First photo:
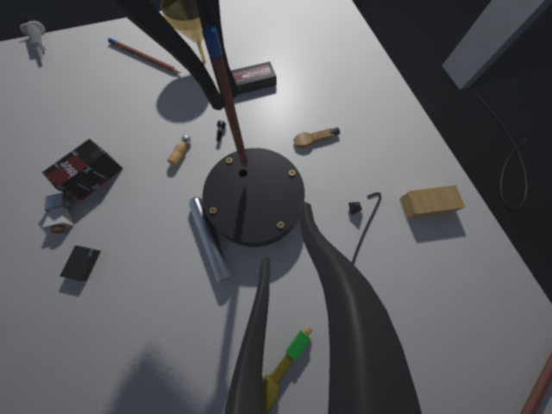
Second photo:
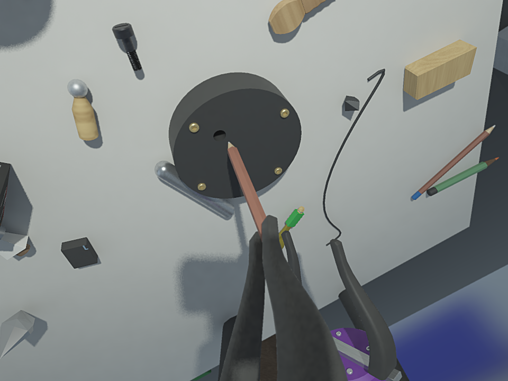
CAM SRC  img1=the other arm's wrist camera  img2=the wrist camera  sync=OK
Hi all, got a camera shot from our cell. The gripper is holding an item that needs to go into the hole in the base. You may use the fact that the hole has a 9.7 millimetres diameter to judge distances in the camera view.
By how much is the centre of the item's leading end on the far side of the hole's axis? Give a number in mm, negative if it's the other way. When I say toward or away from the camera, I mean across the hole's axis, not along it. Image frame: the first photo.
-1.4
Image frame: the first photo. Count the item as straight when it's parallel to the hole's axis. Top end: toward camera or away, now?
away
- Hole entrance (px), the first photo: [243, 173]
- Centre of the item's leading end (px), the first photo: [245, 168]
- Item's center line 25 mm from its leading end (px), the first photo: [242, 154]
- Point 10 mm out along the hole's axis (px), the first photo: [241, 168]
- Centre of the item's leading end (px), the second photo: [228, 142]
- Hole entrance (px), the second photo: [219, 135]
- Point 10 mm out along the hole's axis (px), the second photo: [223, 143]
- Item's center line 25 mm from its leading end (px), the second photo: [237, 162]
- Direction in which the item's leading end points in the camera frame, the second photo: [-0.28, -0.65, 0.71]
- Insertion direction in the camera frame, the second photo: [-0.32, -0.68, 0.66]
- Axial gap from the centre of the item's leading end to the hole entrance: 10.7 mm
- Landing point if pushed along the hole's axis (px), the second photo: [225, 134]
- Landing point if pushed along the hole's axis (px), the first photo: [247, 173]
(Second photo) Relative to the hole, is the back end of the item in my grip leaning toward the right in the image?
No
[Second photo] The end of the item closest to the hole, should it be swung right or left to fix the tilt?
It should be swung left.
